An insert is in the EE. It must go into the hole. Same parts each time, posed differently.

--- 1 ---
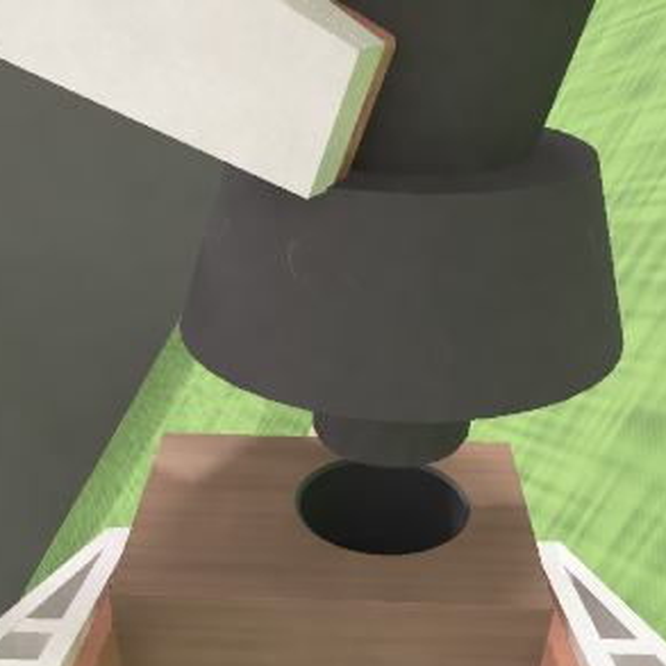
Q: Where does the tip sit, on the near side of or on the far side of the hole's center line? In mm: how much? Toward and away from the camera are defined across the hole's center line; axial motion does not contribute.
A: 1 mm to the near side
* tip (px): [389, 429]
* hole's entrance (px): [382, 501]
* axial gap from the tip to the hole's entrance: 11 mm

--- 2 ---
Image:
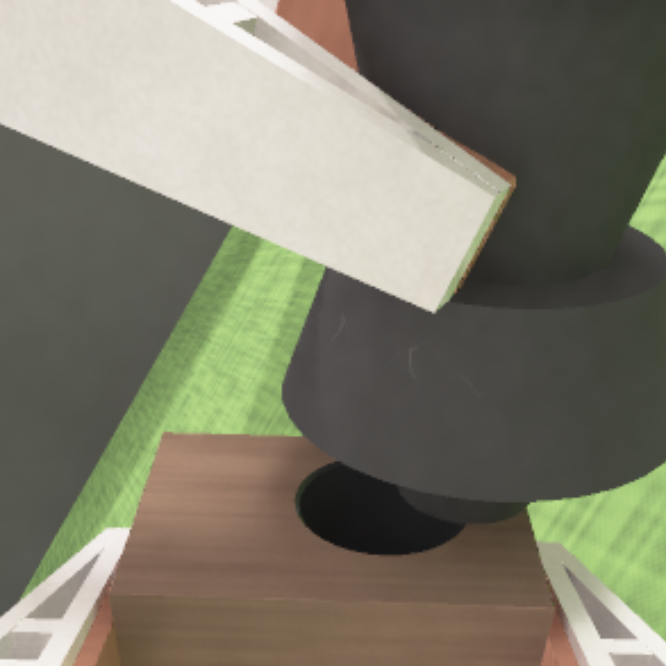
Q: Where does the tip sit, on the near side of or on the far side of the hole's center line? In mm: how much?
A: 5 mm to the far side
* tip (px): [463, 484]
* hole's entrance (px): [382, 501]
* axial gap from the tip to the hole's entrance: 0 mm

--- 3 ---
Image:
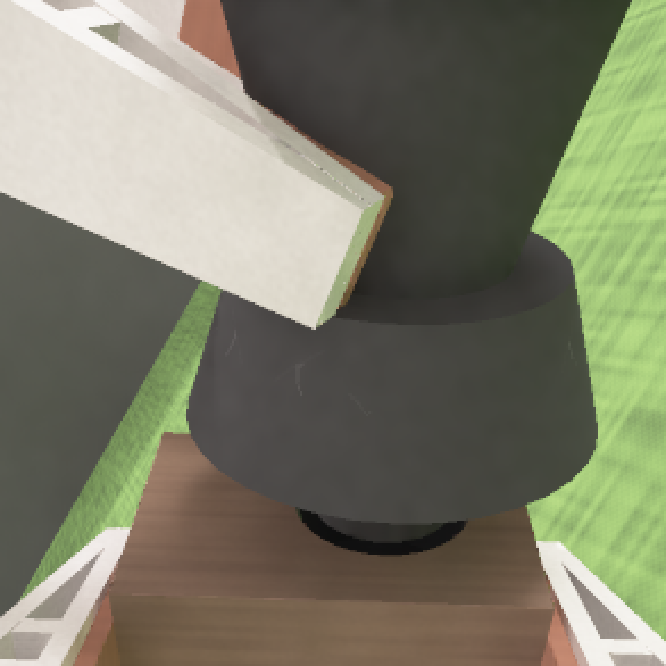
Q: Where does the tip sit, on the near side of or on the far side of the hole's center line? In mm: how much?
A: 0 mm
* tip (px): [382, 500]
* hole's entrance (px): [382, 501]
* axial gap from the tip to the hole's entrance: 0 mm
